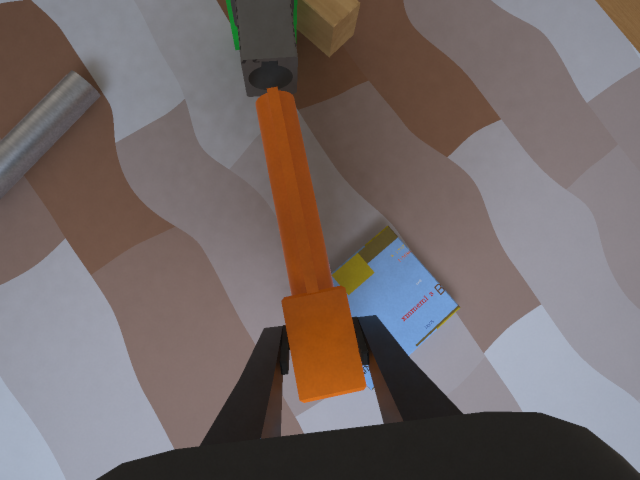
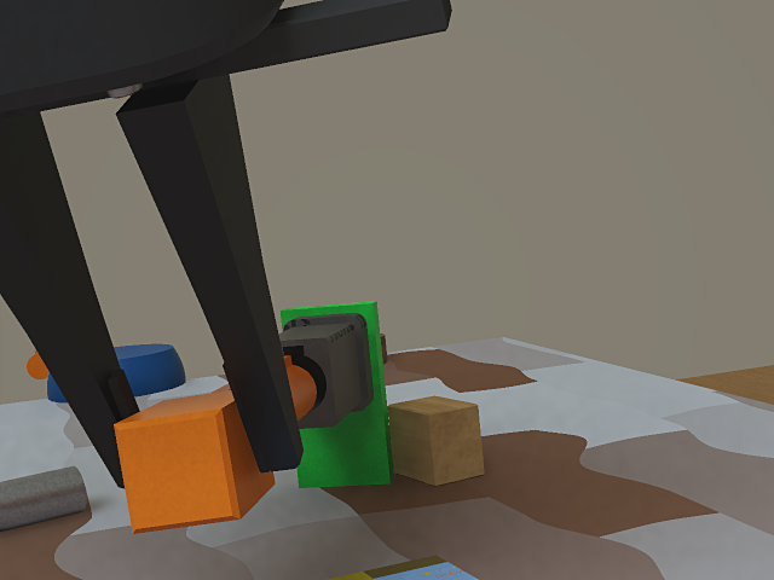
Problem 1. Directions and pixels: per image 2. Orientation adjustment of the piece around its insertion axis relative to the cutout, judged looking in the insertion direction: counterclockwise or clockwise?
clockwise
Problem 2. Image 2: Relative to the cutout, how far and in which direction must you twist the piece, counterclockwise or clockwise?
Twist it 4° clockwise.
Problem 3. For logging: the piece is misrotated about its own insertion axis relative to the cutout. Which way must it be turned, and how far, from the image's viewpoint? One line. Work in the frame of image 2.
clockwise 4 degrees
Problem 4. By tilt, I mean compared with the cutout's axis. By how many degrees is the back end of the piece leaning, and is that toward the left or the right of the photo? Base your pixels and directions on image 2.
4°, toward the right.
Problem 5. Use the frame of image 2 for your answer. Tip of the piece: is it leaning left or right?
Left.
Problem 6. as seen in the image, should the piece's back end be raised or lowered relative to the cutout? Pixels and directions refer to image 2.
it should be lowered.
